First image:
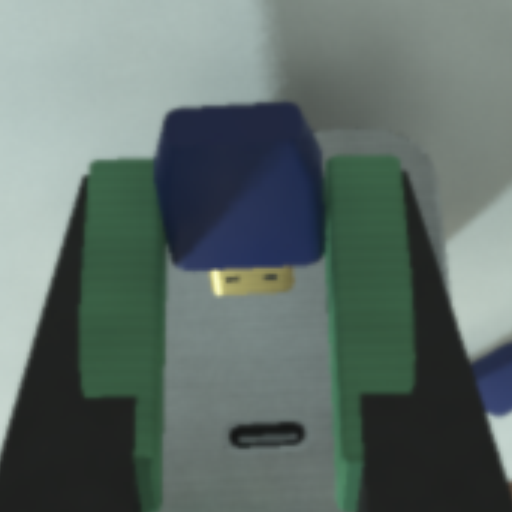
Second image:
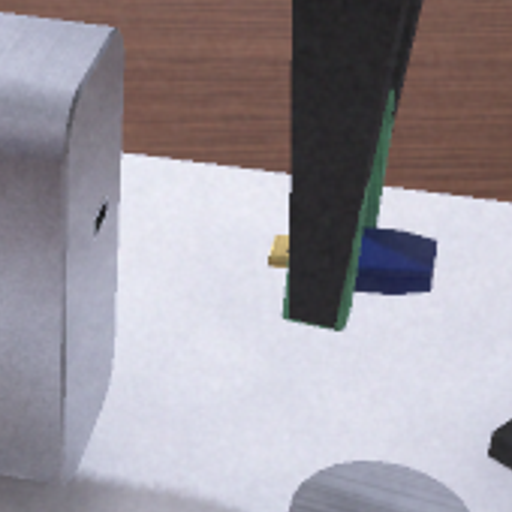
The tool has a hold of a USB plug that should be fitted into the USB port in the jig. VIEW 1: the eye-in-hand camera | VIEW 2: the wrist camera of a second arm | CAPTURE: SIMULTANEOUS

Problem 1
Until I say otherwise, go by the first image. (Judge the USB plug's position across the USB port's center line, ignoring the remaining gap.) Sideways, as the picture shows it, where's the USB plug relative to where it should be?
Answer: Too far right
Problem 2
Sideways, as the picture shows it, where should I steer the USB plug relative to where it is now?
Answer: Further left
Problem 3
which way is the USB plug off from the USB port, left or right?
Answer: right
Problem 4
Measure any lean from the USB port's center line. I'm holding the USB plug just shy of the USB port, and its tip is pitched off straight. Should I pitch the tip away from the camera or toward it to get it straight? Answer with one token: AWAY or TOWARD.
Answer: TOWARD
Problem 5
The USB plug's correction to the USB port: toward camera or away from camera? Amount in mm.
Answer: Toward camera, 0.7 mm.
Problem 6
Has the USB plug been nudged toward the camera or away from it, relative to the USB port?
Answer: Away from it
